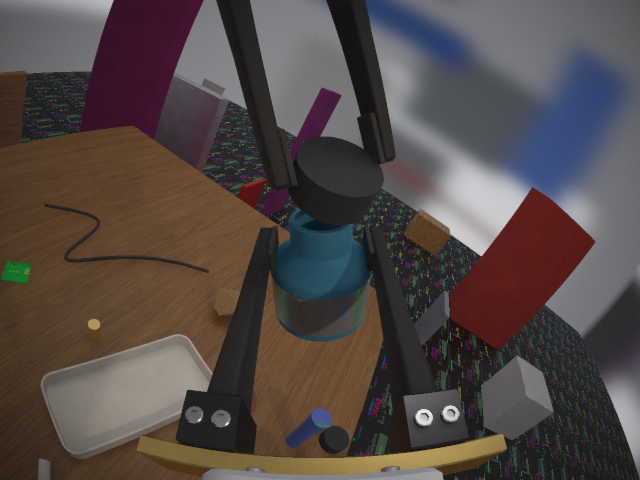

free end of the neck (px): (321, 217)
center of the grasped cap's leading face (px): (329, 192)
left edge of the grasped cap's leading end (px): (287, 183)
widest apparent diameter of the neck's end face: 62 px
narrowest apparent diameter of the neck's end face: 29 px
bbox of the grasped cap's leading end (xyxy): [287, 164, 368, 225]
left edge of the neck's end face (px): (290, 217)
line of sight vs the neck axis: 62°
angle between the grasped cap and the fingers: 46°
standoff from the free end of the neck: 16 mm
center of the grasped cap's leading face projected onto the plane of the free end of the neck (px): (328, 224)
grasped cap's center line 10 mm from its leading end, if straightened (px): (329, 170)
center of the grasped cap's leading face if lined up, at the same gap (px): (321, 186)
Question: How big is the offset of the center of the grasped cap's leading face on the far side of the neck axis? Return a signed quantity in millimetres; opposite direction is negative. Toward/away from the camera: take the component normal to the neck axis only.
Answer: -7
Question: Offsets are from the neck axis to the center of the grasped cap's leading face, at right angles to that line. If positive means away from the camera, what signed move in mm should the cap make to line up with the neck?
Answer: +7 mm
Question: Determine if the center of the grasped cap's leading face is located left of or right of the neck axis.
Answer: right
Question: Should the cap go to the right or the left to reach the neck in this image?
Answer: The left
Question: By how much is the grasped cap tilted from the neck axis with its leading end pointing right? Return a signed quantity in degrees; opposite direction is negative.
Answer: -16
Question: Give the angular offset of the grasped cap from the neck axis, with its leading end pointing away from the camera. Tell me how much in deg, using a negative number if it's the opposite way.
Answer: 20
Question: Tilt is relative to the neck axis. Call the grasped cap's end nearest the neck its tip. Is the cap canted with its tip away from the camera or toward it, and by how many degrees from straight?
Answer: Tip away from the camera, 20°
